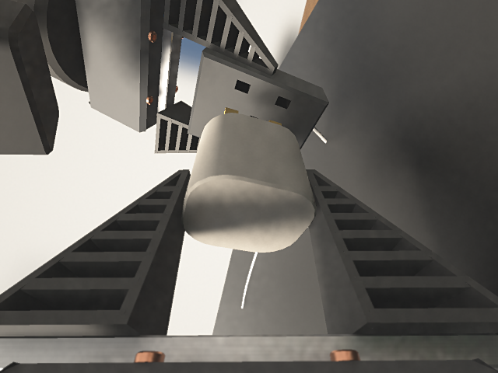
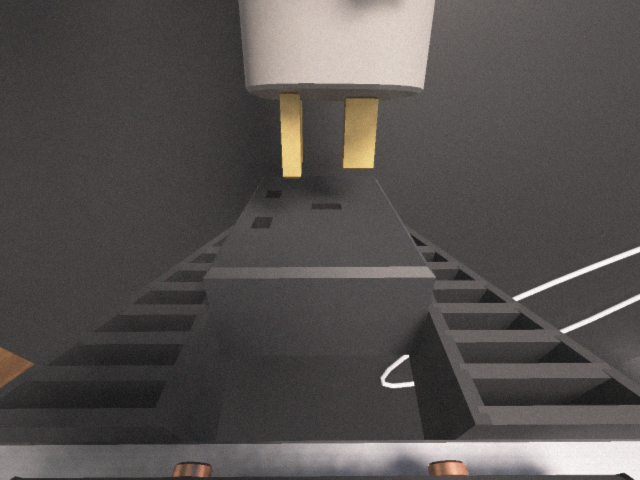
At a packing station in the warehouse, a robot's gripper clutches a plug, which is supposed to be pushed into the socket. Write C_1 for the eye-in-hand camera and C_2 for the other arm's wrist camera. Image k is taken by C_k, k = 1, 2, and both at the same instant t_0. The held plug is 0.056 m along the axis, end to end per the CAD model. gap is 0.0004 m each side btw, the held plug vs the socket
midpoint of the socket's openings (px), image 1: (256, 111)
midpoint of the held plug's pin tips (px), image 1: (247, 134)
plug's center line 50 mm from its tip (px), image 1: (247, 209)
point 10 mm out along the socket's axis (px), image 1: (255, 120)
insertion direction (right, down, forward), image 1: [0.08, -0.67, 0.74]
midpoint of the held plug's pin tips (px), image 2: (329, 168)
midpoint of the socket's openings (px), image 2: (300, 206)
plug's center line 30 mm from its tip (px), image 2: (332, 37)
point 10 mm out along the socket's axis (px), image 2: (299, 173)
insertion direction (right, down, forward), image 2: [0.00, 0.88, 0.48]
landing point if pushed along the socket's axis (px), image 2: (329, 208)
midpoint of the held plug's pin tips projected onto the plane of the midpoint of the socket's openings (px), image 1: (248, 124)
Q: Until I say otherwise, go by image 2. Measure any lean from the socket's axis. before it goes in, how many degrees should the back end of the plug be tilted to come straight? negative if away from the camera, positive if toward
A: +5°
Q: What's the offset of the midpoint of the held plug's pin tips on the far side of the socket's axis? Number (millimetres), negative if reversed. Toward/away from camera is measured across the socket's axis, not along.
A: -1.4
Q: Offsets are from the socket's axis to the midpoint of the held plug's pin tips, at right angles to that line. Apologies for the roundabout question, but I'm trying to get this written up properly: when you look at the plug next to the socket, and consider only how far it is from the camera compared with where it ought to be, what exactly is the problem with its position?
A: It's too close to the camera
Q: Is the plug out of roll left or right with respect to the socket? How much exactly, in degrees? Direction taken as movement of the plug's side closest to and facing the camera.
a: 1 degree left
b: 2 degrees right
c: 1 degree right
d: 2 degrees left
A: b
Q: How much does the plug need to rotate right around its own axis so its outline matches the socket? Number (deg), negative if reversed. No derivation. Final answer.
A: -2
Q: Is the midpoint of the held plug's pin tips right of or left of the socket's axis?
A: right
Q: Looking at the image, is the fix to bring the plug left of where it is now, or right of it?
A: The fix is to bring it left.
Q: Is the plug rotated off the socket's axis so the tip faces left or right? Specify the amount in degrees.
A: left, 1 degree
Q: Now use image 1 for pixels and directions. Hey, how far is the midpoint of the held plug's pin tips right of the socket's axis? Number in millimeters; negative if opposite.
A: -3.0
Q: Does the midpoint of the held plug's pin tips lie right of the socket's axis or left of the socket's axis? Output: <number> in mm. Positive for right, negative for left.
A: -3.0
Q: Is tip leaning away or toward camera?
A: toward
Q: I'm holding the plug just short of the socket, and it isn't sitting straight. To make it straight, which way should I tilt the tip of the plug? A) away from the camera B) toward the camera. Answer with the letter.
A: A
